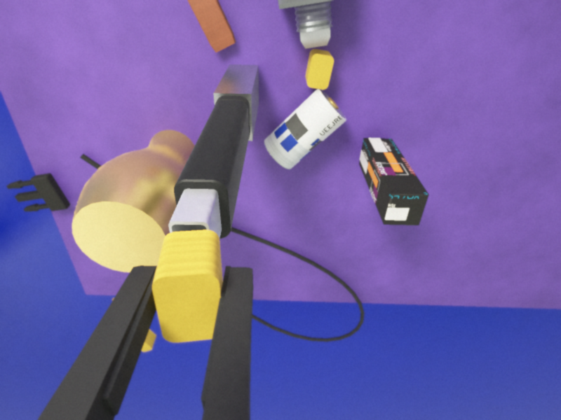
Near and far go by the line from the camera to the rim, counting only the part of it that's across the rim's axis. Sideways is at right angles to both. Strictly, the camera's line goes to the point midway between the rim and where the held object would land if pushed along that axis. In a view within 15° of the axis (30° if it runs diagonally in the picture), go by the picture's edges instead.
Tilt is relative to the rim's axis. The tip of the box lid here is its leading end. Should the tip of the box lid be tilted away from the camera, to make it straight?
No
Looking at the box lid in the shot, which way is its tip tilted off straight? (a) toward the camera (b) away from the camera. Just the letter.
b
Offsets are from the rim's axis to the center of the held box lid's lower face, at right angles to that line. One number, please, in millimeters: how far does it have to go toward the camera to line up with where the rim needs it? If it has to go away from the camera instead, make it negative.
-0.9 mm
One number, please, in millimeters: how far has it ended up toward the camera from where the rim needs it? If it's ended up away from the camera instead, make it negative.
+0.9 mm
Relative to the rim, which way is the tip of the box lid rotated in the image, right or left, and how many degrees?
Left, 6 degrees
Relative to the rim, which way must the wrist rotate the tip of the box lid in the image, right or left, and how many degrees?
Right, 6 degrees
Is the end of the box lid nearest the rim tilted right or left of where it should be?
left
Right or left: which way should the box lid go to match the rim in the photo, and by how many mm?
Left, 2.4 mm
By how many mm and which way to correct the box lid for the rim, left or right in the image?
2.4 mm left
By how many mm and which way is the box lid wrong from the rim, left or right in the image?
2.4 mm right
